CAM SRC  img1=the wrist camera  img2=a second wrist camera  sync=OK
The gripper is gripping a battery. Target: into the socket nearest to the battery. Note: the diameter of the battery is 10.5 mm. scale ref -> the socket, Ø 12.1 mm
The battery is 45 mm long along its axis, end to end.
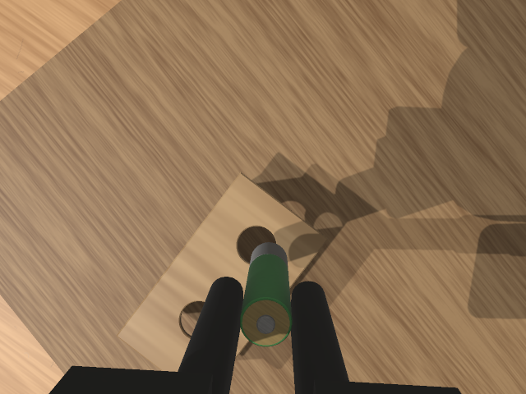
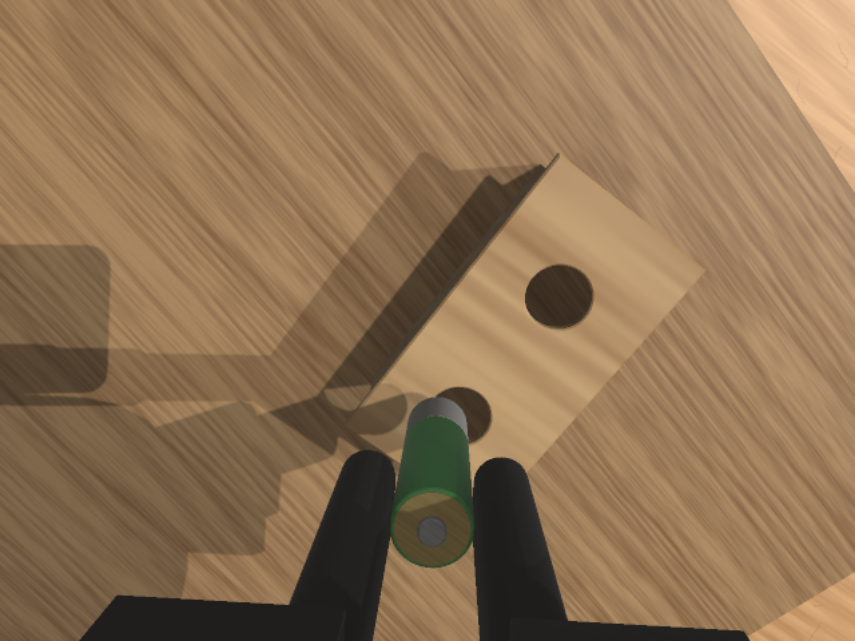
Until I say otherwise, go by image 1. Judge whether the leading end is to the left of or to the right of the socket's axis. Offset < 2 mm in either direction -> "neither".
Right
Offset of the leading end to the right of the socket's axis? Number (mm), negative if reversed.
3.9
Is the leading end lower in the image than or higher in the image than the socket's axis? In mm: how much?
Lower, 2.8 mm
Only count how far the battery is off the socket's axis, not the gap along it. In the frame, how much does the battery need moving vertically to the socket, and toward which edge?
2.8 mm, toward the top edge
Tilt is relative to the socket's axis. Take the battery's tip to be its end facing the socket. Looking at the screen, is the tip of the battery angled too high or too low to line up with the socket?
Too high
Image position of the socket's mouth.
(256, 245)
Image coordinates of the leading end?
(269, 259)
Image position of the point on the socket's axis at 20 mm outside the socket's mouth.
(253, 255)
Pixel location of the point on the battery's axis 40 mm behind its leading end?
(266, 314)
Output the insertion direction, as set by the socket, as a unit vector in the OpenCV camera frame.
[0.03, -0.03, 1.00]
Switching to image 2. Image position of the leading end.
(437, 425)
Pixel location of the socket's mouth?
(458, 417)
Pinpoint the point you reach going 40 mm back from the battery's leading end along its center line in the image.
(432, 516)
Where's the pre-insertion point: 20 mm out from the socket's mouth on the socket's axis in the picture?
(460, 466)
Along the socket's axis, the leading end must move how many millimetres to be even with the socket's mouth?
9.7 mm
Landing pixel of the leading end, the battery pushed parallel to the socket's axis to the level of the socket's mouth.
(438, 403)
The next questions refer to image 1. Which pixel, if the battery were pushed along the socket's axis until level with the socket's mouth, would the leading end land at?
(269, 254)
